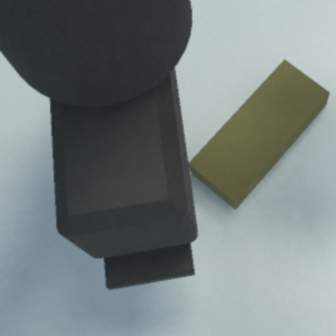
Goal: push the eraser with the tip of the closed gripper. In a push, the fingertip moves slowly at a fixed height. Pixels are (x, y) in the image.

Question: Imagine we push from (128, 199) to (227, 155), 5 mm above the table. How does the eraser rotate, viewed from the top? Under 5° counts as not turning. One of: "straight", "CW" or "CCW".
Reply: straight
